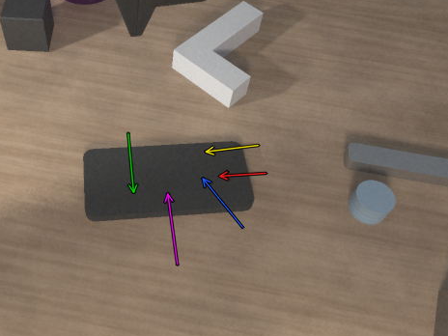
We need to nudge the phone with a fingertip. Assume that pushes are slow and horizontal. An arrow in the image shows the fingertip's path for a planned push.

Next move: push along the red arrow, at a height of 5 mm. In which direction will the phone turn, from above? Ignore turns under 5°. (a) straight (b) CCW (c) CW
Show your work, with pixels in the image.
The push goes from (266, 173) to (219, 176).
In the image, it goes mostly left.
The center of mass is at (167, 179).
The push's line passes through the center of mass.
Pushing left, through the center of mass, slides it with almost no turn.
Answer: a
